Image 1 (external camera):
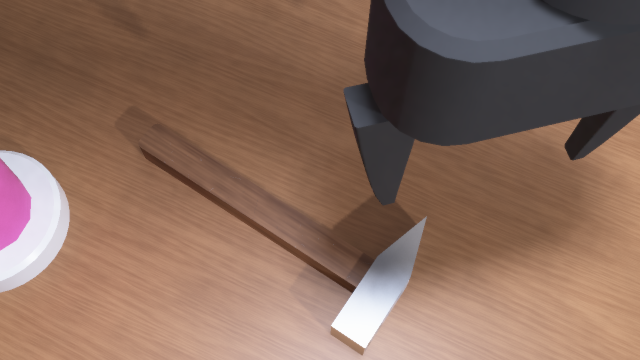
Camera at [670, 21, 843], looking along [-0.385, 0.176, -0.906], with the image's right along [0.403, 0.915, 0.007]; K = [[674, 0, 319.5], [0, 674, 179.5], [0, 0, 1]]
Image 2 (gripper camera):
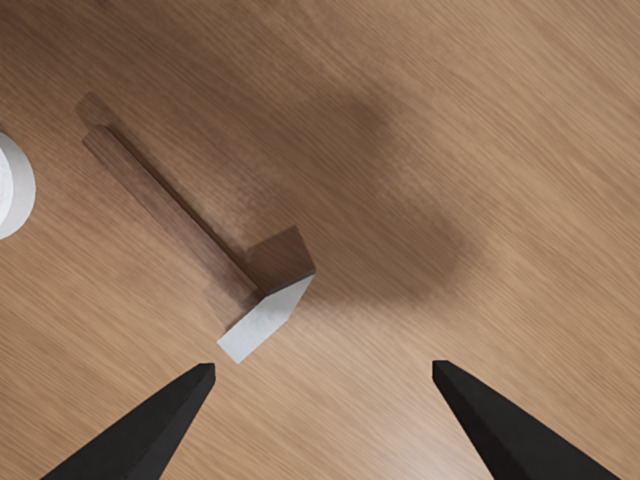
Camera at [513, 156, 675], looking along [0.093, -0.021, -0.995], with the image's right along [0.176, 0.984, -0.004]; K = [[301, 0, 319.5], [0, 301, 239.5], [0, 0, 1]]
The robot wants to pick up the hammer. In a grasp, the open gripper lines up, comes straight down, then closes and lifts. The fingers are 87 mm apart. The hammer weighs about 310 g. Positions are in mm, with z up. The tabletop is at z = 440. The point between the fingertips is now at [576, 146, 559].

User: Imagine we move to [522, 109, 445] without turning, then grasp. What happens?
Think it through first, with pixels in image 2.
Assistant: Open fingertips: [205, 233] and [318, 232]
Their height above the table: 5 mm
Way in: a finger hits the hammer at [198, 230].
Answer: A finger hits the hammer on the way in.

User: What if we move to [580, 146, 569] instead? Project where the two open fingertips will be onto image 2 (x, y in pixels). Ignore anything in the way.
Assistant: [208, 394] and [442, 391]

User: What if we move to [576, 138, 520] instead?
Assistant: [227, 333] and [390, 331]
